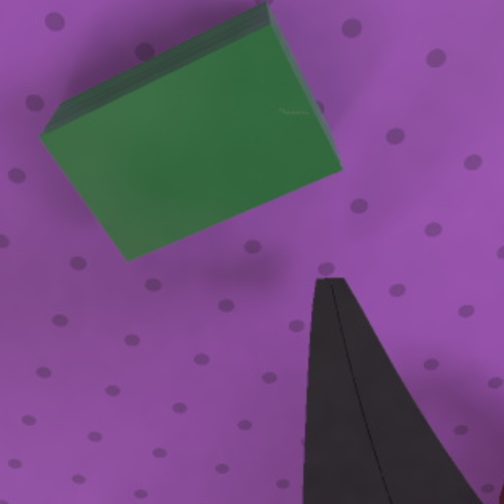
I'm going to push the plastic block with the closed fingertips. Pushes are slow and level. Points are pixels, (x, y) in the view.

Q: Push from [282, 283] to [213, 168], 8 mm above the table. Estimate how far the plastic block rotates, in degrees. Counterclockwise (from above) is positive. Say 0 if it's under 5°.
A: 0
